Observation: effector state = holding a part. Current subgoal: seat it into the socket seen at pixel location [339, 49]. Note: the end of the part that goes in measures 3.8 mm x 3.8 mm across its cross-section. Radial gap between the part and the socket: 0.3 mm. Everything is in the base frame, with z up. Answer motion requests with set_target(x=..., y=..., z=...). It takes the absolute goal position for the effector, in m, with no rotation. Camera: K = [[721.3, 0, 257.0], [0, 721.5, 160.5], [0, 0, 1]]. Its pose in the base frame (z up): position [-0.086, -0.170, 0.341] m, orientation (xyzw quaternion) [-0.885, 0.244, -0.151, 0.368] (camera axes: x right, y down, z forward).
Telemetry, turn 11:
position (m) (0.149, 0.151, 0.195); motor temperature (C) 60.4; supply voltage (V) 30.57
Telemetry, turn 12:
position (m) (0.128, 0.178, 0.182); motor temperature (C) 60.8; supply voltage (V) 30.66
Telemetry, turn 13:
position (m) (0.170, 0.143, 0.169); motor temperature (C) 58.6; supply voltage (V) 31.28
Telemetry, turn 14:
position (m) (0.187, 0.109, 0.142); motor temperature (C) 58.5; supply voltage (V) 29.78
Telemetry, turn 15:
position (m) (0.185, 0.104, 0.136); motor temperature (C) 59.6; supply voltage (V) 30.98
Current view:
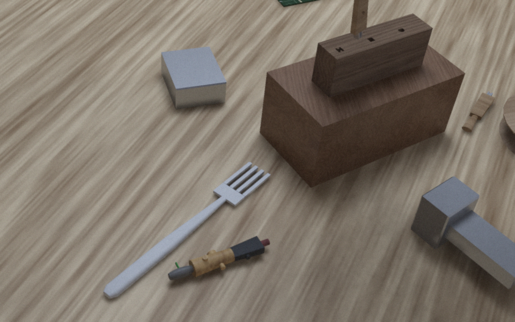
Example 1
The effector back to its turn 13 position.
set_target(x=0.170, y=0.143, z=0.169)
